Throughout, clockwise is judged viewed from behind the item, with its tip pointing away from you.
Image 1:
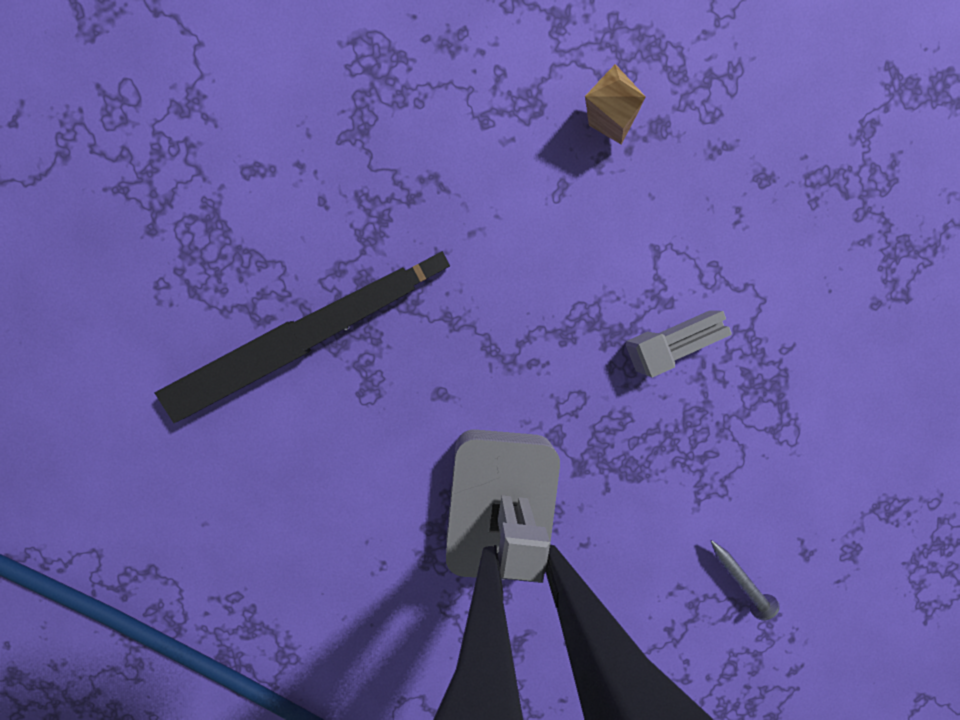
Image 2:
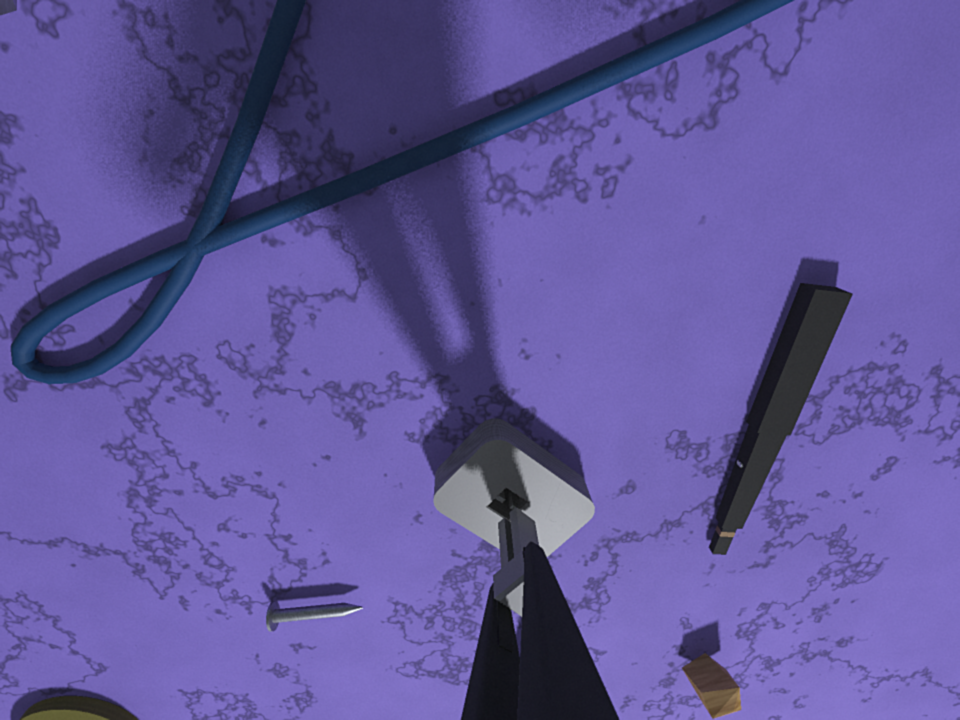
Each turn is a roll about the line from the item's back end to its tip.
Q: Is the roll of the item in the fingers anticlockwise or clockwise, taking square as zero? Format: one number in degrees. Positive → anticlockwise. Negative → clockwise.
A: -8
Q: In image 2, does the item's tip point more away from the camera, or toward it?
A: Away
